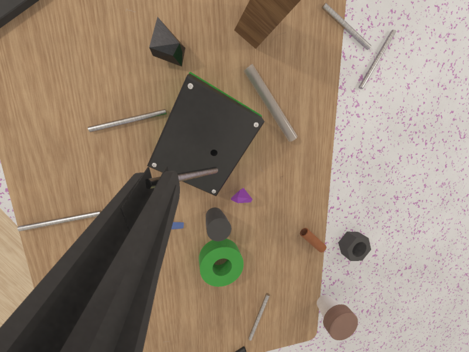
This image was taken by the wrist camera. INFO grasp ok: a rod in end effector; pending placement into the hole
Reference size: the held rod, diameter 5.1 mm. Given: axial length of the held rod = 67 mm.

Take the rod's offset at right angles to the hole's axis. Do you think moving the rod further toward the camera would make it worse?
No
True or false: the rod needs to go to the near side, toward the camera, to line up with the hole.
True
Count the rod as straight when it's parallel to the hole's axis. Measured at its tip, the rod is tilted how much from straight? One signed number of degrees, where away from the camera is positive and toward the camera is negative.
+20°
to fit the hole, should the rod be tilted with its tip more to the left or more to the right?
left
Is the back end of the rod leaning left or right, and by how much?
Left, 30°
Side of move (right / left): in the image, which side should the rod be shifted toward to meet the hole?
Left
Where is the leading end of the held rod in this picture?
x=215, y=170
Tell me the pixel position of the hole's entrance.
x=213, y=152
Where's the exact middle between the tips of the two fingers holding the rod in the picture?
x=161, y=180
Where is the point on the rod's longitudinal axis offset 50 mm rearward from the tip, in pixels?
x=171, y=179
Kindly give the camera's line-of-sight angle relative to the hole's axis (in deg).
23°
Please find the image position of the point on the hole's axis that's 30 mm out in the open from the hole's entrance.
x=213, y=168
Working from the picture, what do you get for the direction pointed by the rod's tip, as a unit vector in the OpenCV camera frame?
[0.41, -0.13, 0.90]
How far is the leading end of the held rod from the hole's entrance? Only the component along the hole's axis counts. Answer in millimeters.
27 mm
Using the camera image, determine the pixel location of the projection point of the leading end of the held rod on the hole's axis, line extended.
x=213, y=166
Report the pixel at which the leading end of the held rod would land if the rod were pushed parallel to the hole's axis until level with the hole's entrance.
x=215, y=155
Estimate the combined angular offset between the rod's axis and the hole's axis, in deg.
35°
